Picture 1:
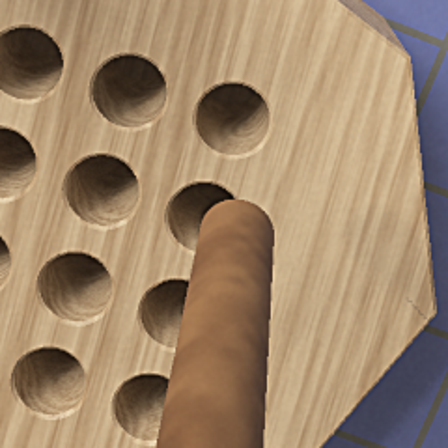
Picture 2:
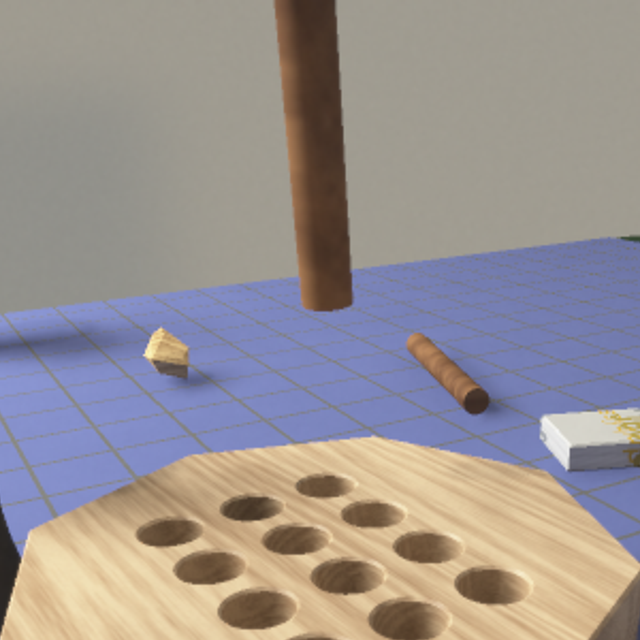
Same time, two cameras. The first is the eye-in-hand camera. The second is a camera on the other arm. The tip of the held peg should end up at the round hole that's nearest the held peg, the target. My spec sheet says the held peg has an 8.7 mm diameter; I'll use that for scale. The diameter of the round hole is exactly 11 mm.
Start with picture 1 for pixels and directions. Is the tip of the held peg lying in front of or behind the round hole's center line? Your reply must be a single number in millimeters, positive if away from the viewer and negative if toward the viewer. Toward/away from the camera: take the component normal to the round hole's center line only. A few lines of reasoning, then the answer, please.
Picture 1: tip at (237, 234), round hole at (233, 120)
Picture 2: tip at (327, 303), round hole at (326, 484)
Let g be the gap along the axis, d the offset away from picture 1's camera, and s the offset to the right in picture 1
s ≈ 0.0 mm
In picture 1 it looks 13.0 mm out along the axis: 0.31 g + 0.95 d = 13.0
In picture 2 it looks 30.5 mm out along the axis: 0.92 g - 0.26 d + 0.3 s = 30.5
Solving: g = 33.9 mm, d = 2.6 mm
Answer: 2.6
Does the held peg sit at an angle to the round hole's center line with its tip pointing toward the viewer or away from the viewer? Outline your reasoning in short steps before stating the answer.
Tip at (237, 234)
30 mm back along its center line: (217, 389)
If it were straight, that would be at (242, 378)
The difference has a component of 10.7 px away from the viewer
At about 10.62 px/mm, that's 10.7 / 10.62 = 1.0 mm
Its tail end leans asin(1.0 / 30) = 2° that way, so its tip points toward the viewer
Answer: Toward
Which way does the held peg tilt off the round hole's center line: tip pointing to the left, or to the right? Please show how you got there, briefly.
Tip at (237, 234)
30 mm back along its center line: (217, 389)
If it were straight, that would be at (242, 378)
The difference has a component of 25.2 px to the left
At about 11.33 px/mm, that's 25.2 / 11.33 = 2.2 mm
Its tail end leans asin(2.2 / 30) = 4° that way, so its tip points to the right
Answer: Right
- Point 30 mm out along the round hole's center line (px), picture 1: (235, 200)
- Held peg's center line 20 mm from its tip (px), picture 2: (317, 175)
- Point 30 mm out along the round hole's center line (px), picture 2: (317, 325)
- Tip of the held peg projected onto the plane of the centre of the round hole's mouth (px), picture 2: (337, 488)
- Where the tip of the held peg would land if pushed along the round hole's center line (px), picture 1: (233, 137)
